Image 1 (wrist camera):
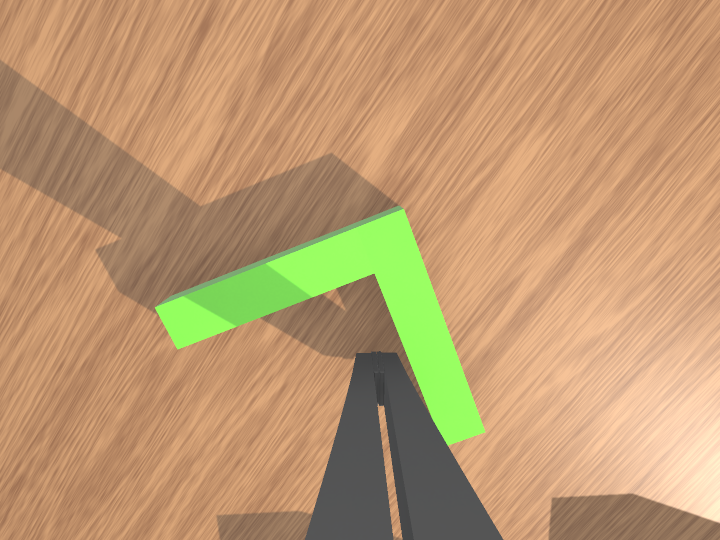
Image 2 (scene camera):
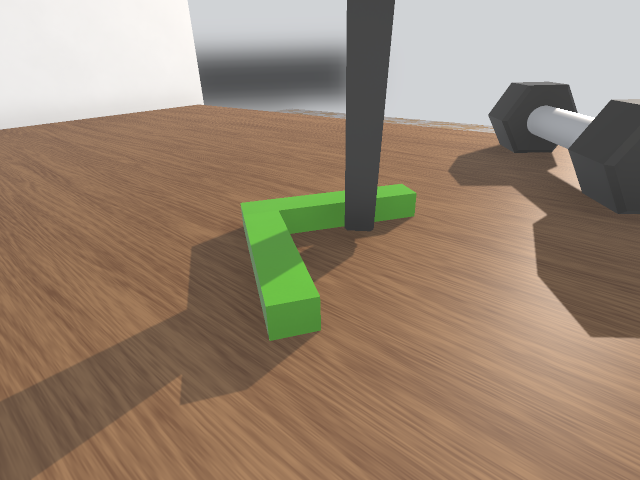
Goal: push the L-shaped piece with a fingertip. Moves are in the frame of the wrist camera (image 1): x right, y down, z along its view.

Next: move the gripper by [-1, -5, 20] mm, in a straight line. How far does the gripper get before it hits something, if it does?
About 6 mm
